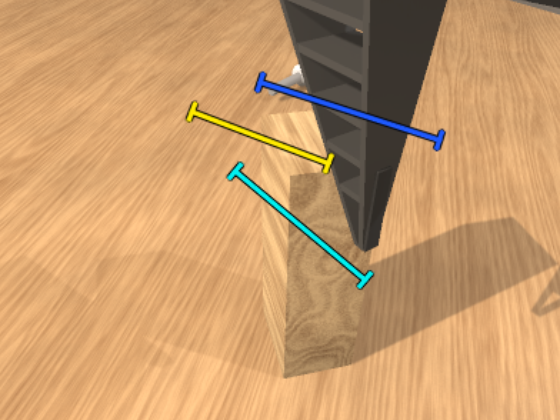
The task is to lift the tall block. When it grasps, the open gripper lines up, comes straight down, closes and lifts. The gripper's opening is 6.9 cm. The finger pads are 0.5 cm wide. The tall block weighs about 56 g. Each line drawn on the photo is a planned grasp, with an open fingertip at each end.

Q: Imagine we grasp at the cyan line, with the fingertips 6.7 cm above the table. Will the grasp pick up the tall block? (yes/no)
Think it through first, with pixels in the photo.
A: Open fingertips: [235, 171] and [365, 279]
Way in: clear.
The fingers overlap it by 2.5 cm from their tips.
Width at the pads: 3.7 cm
Once gripped, the pads press on it about 25° from head-on.
Weight: about 56 g
Center of mass: [311, 254], 1.1 cm horizontally from the middle of where it's gripped
The pads can hold that.
Answer: yes
